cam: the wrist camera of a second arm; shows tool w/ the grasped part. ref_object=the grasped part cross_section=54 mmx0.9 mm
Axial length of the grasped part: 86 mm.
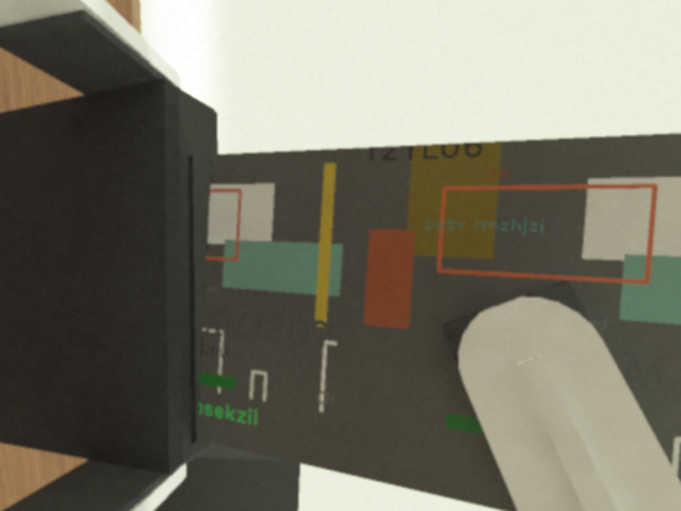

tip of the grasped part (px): (204, 298)
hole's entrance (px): (192, 299)
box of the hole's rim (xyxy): [187, 156, 196, 442]
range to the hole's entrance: 10.0 cm
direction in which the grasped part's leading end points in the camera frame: [-0.89, -0.06, 0.45]
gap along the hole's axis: 3 mm
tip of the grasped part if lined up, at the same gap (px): (204, 299)
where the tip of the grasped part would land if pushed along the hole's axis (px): (192, 297)
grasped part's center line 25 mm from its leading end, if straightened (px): (335, 299)

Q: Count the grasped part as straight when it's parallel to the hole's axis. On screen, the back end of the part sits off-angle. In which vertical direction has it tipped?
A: Down

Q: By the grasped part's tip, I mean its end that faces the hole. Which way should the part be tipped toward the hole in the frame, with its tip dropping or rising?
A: dropping
